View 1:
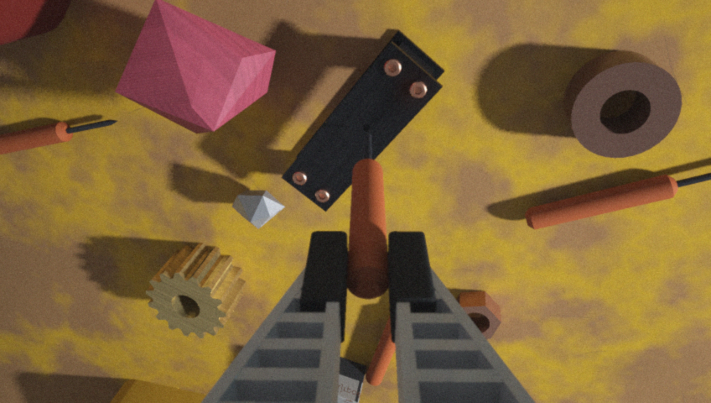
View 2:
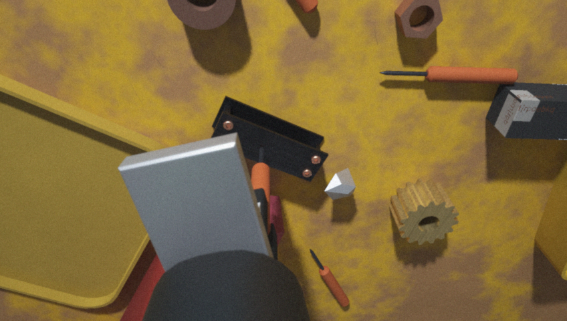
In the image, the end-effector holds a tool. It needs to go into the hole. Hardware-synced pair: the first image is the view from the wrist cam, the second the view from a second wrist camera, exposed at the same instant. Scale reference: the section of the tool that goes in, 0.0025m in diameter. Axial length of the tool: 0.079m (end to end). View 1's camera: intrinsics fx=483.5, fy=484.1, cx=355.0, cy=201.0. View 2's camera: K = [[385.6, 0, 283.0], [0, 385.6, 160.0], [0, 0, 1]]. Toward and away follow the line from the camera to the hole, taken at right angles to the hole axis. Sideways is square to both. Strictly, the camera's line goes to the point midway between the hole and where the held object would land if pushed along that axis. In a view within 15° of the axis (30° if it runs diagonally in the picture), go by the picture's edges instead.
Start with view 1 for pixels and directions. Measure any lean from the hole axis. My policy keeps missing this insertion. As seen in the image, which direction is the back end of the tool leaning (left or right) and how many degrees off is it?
Right, 10 degrees

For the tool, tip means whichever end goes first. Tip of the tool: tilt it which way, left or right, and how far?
10° to the right
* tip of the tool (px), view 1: (367, 132)
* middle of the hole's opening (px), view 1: (366, 127)
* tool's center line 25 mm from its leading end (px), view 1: (367, 166)
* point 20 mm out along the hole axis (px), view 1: (354, 151)
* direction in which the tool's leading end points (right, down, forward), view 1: [0.02, -0.52, 0.85]
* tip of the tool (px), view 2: (261, 147)
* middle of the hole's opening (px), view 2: (262, 145)
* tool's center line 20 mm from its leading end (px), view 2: (261, 163)
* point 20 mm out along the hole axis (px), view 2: (262, 166)
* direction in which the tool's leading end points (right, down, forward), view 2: [-0.04, -0.43, 0.90]
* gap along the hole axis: 3.9 mm
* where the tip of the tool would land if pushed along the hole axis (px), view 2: (261, 143)
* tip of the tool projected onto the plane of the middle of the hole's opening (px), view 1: (369, 128)

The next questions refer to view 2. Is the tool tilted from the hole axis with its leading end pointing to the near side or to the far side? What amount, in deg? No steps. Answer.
10 deg to the far side

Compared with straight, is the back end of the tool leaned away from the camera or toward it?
Toward the camera
